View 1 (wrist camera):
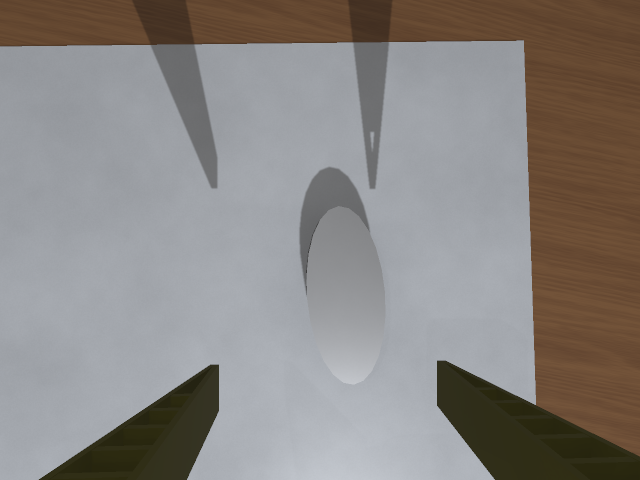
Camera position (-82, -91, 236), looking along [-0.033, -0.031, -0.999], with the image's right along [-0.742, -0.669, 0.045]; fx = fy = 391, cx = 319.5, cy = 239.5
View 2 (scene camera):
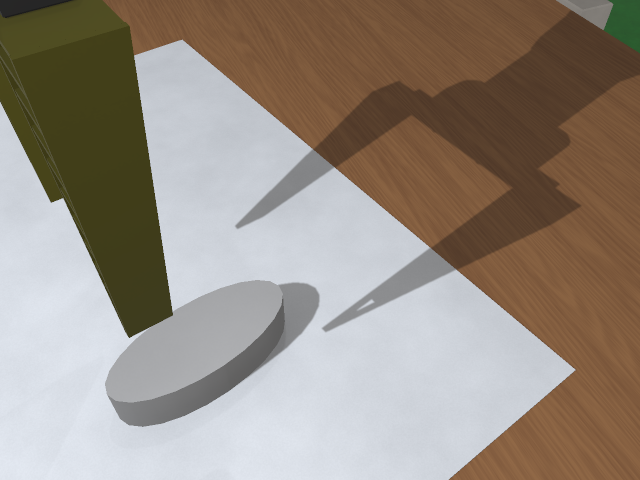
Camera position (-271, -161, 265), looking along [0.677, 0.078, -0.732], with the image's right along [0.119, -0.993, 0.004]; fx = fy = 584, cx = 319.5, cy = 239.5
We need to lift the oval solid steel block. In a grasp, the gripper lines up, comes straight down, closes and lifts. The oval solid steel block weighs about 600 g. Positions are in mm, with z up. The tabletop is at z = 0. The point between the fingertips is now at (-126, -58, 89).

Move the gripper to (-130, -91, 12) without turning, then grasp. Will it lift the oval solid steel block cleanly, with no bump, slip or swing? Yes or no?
Yes

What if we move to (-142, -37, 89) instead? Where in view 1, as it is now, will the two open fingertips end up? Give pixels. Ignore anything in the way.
(214, 460) and (432, 454)

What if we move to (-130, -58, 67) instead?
(237, 374) and (426, 370)

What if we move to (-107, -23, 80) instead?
(128, 414) and (338, 409)

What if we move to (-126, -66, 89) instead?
(233, 371) and (450, 367)

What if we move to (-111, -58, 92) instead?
(187, 364) and (411, 360)

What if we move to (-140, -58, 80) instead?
(251, 403) and (456, 399)

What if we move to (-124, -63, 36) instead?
(246, 338) and (406, 335)
